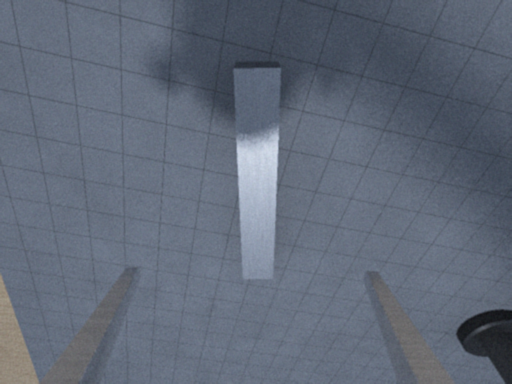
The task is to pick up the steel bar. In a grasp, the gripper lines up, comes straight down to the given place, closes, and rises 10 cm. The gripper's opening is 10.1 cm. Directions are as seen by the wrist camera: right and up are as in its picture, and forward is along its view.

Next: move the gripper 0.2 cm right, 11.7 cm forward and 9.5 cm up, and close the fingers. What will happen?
It swings in the fingers, since they grip too far from its center of mass.

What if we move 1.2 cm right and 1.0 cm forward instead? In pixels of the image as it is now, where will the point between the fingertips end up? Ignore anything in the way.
(276, 267)

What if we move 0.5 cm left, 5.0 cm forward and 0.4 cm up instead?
(245, 244)

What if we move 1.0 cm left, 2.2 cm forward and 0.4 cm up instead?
(232, 253)

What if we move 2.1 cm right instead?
(298, 273)

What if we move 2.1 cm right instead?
(298, 273)

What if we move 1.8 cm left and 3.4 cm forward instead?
(222, 256)
